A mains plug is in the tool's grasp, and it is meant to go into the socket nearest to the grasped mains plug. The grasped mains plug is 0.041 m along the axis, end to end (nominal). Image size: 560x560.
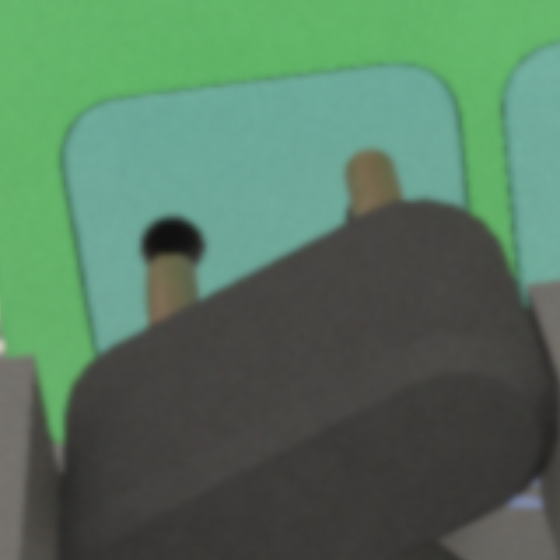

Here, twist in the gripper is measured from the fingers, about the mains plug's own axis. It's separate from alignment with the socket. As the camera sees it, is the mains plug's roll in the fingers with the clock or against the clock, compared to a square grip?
against the clock

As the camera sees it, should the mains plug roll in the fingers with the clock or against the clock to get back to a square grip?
with the clock

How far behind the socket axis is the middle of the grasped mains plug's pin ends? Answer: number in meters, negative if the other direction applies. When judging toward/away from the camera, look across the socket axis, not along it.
-0.0067

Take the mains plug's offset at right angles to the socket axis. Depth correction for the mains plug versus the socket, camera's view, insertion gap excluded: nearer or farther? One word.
farther

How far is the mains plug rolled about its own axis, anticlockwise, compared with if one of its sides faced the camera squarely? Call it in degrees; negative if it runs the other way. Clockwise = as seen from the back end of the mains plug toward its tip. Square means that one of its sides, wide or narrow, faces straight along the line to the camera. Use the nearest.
23

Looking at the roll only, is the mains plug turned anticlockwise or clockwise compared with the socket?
anticlockwise

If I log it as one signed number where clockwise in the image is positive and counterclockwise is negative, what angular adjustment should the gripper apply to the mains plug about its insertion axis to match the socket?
23°

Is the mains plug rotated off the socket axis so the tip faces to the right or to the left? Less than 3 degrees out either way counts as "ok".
ok

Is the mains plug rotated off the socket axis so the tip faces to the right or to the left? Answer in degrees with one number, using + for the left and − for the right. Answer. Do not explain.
1

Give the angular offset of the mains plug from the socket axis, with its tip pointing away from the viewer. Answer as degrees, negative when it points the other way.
-10

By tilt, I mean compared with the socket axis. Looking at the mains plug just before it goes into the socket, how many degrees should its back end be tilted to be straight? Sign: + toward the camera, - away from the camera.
+10°
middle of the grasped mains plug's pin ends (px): (269, 222)
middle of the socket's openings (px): (275, 232)
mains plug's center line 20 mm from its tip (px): (287, 349)
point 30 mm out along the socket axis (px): (290, 358)
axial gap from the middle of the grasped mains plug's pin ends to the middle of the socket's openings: 0.0161 m
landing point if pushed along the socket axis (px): (263, 165)
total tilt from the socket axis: 10 degrees
